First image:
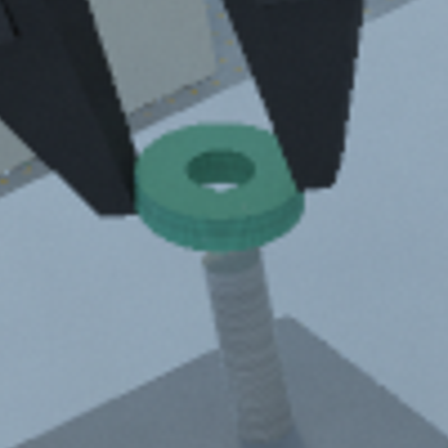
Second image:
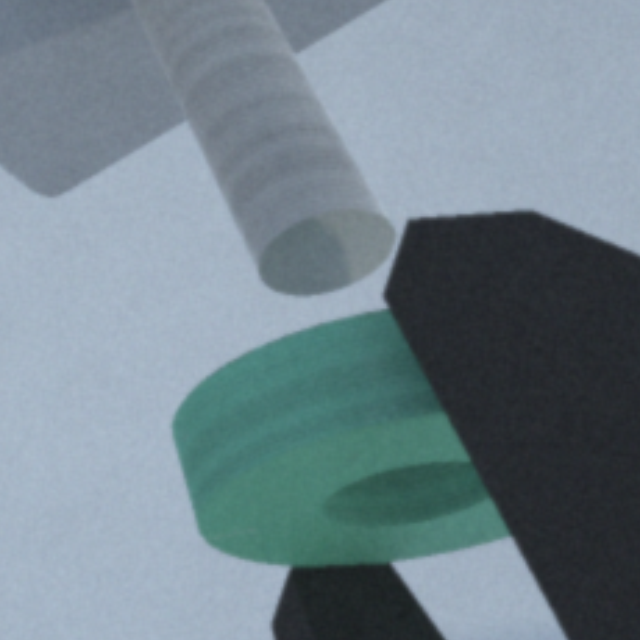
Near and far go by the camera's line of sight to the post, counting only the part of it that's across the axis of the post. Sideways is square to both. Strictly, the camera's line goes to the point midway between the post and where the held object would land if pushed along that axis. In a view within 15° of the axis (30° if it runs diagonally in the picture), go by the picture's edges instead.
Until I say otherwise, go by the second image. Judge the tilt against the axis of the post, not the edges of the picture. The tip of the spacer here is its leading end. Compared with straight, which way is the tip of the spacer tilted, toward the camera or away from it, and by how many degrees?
Toward the camera, 7°
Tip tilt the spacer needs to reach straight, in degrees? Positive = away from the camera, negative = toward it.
+7°
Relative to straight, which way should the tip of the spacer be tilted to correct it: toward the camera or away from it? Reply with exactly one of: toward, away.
away
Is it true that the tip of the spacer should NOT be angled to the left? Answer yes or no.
no
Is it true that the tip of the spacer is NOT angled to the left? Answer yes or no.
yes
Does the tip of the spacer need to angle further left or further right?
Further left
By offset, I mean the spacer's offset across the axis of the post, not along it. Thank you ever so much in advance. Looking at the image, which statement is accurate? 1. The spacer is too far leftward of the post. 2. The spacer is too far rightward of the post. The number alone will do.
1
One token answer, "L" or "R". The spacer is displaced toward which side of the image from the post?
L
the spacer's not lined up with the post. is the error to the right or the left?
to the left
